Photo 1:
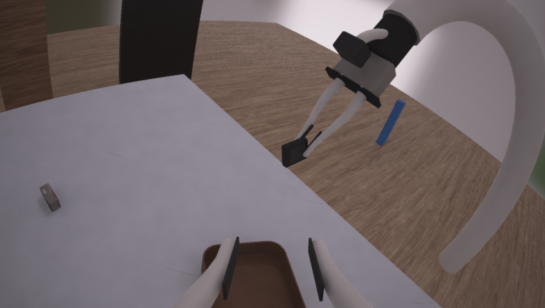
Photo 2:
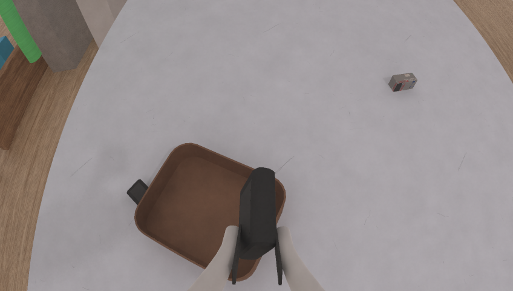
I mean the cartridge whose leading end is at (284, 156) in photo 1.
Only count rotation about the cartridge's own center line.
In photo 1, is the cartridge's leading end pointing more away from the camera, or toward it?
toward

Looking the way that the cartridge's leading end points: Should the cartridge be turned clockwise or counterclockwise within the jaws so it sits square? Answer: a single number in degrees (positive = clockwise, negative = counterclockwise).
-17

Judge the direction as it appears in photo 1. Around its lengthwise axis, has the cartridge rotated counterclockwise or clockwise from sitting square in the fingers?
counterclockwise

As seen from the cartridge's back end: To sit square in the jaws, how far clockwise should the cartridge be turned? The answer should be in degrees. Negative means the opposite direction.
-17

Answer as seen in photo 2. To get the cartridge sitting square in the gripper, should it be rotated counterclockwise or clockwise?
counterclockwise
